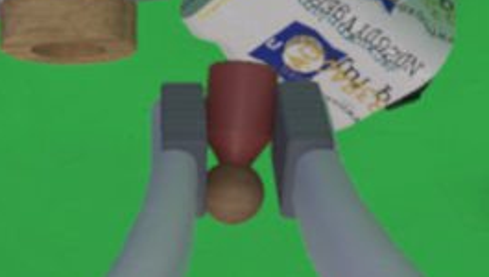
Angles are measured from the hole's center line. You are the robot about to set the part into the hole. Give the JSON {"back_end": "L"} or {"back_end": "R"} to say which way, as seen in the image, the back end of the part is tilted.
{"back_end": "L"}
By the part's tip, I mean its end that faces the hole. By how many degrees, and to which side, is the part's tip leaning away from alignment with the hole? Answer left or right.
6.0 degrees, right
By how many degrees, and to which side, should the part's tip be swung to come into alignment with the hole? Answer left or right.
6.0 degrees, left
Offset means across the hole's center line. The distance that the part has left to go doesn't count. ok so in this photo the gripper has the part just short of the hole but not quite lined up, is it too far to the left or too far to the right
too far to the right
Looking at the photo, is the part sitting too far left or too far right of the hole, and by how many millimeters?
Too far right, 30 mm
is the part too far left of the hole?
no
